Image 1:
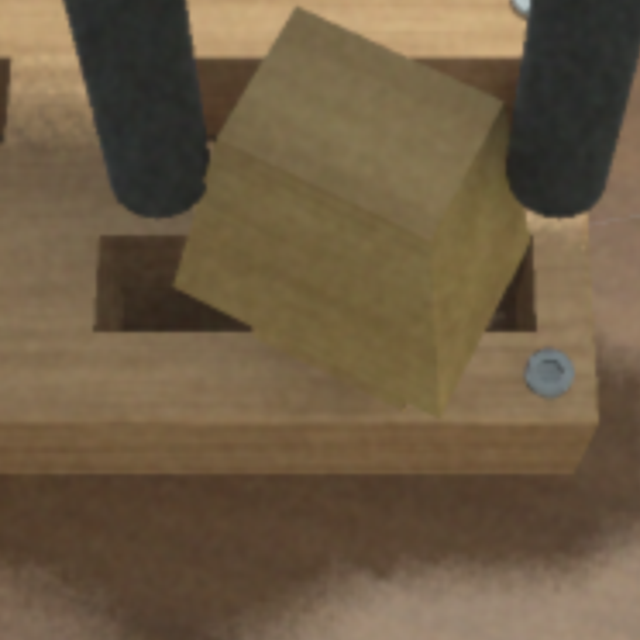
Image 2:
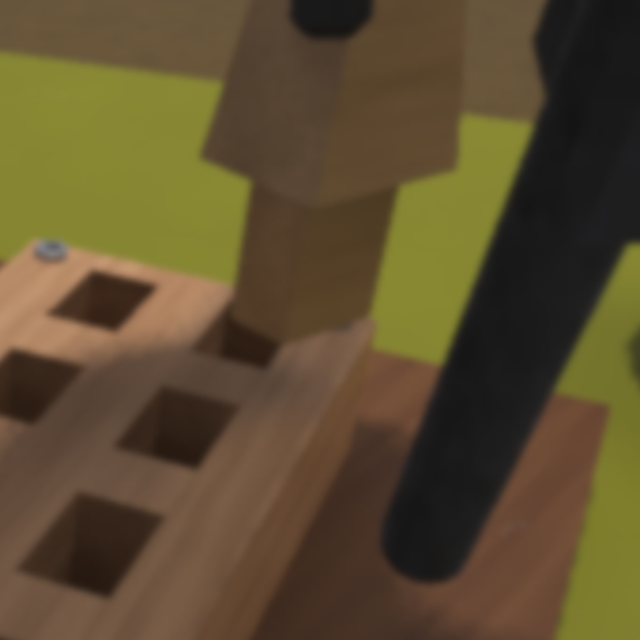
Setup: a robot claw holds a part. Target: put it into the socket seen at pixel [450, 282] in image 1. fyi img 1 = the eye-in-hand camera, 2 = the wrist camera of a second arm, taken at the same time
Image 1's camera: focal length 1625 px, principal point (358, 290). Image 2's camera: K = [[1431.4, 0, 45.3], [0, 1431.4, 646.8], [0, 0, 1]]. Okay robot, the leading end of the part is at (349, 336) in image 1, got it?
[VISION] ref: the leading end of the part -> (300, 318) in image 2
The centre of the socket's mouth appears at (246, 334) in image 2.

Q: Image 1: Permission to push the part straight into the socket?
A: Not yet. Roll the part 27.0 degrees counterclockwise, as seen from its back end. Move the part 10.9 mm right and 10.7 mm farther from the camera. Then slide it straight in.

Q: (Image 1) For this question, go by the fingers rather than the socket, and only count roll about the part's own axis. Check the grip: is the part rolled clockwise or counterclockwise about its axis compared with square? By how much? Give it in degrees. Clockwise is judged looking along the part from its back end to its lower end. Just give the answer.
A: 27.0 degrees clockwise

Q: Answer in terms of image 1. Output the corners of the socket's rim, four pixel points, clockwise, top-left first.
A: (367, 235), (532, 235), (536, 331), (367, 331)

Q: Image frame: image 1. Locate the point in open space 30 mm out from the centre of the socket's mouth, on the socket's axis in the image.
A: (467, 175)

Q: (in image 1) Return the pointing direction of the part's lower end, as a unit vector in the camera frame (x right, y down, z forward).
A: [-0.02, 0.35, 0.94]

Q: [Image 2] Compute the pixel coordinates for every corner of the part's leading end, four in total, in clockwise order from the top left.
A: (232, 319), (314, 292), (366, 317), (284, 346)

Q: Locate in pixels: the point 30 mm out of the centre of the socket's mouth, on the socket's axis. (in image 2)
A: (278, 135)

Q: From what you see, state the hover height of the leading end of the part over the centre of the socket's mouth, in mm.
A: 9.9

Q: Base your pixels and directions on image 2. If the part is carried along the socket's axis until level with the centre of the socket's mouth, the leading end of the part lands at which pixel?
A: (288, 382)

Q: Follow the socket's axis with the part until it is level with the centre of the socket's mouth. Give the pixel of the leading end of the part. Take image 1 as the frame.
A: (349, 364)

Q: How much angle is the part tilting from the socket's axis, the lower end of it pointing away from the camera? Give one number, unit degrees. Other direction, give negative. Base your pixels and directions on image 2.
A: -1.3
